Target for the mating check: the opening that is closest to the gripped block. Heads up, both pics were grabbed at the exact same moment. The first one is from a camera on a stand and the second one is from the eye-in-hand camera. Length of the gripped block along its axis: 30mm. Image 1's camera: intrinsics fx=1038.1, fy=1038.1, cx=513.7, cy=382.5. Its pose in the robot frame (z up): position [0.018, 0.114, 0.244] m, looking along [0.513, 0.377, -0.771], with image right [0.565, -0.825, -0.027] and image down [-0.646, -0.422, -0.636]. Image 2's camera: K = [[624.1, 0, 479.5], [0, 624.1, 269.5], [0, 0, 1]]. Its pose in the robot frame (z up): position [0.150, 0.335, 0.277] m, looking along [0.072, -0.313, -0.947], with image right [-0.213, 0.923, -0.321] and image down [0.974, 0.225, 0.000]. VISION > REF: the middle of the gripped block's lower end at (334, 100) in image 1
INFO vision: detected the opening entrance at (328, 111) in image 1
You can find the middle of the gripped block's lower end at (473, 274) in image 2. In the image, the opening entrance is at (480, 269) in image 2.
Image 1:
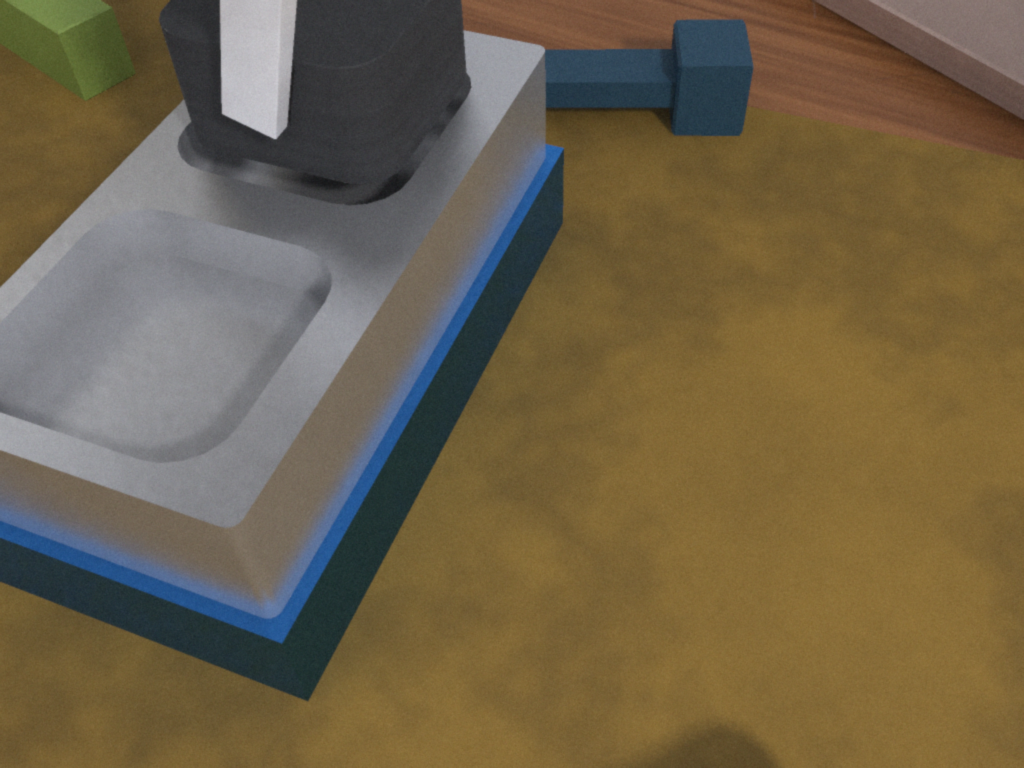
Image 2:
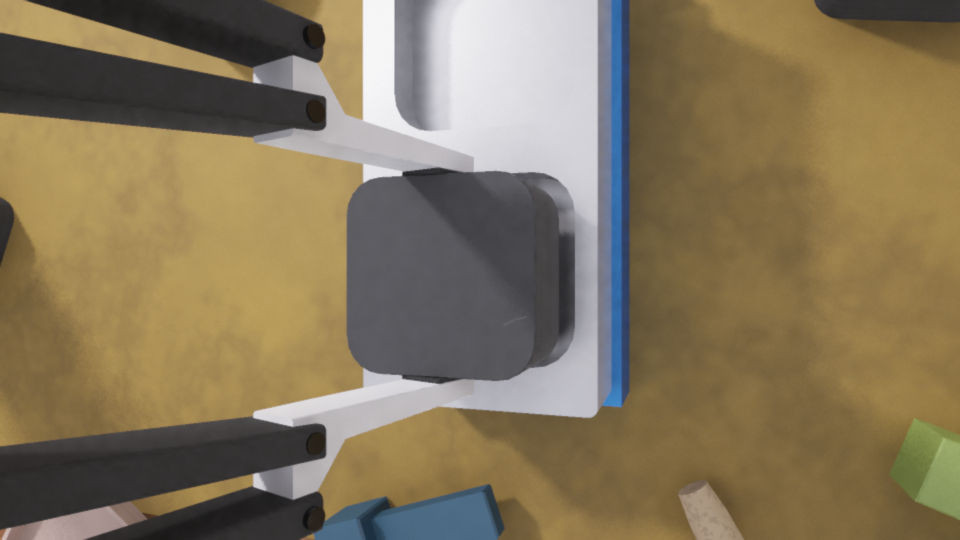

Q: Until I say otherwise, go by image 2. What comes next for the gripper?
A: It's lined up and straight, so slide it straight in.
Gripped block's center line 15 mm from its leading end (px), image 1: (324, 45)
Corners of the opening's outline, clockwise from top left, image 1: (281, 25), (487, 67), (384, 216), (155, 159)
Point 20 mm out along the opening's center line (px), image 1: (313, 38)
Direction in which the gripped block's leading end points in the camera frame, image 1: [0.03, 0.64, 0.77]
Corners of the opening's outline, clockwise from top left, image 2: (394, 179), (575, 169), (575, 370), (394, 360)
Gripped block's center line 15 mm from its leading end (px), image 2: (455, 275)
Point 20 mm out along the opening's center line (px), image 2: (457, 269)
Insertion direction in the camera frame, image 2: [0.32, 0.00, 0.95]
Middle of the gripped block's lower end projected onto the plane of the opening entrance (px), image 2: (475, 274)
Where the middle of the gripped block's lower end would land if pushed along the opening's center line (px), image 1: (336, 109)
